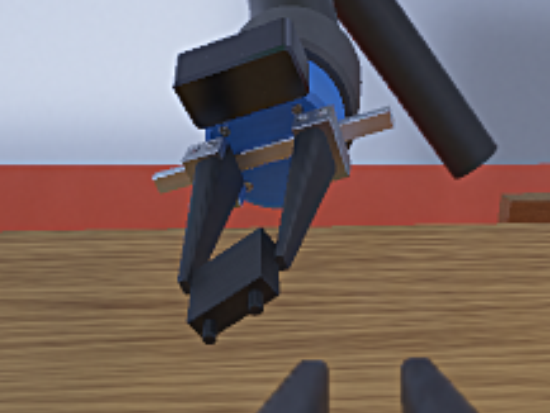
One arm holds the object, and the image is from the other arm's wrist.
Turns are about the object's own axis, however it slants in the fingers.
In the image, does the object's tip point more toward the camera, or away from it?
Toward
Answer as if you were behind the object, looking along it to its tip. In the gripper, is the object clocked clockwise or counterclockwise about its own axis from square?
Clockwise
